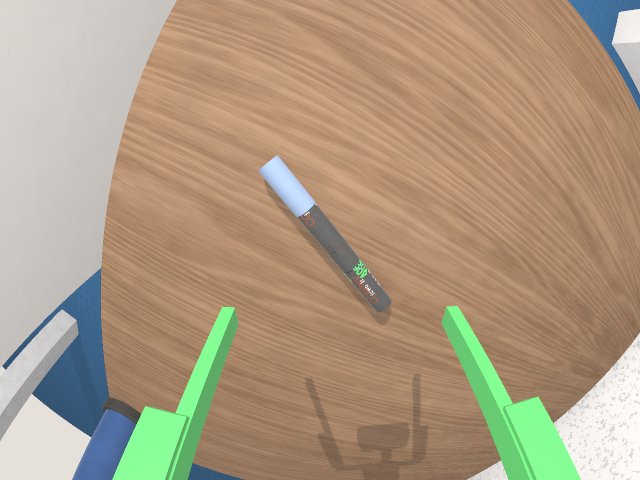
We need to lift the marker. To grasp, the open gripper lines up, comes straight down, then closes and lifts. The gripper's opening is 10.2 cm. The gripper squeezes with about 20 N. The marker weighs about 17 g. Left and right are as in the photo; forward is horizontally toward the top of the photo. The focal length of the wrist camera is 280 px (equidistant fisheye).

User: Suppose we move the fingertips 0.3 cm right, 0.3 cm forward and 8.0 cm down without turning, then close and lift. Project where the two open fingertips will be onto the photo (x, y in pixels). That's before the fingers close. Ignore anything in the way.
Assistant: [269, 241] and [408, 242]

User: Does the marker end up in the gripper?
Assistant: Yes

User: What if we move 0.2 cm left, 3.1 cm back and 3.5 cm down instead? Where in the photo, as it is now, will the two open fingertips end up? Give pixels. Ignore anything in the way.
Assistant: [255, 318] and [411, 318]

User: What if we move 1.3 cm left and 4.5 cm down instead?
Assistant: [235, 269] and [398, 270]

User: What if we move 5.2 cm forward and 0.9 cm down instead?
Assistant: [227, 206] and [457, 209]

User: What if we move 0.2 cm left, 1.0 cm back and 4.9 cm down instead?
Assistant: [256, 279] and [412, 279]

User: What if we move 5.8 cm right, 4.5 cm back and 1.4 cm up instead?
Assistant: [352, 396] and [510, 375]

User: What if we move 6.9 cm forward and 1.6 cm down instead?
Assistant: [228, 164] and [456, 168]

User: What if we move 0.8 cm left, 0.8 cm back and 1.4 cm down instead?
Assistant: [232, 309] and [419, 310]

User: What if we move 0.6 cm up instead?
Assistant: [233, 323] and [447, 322]
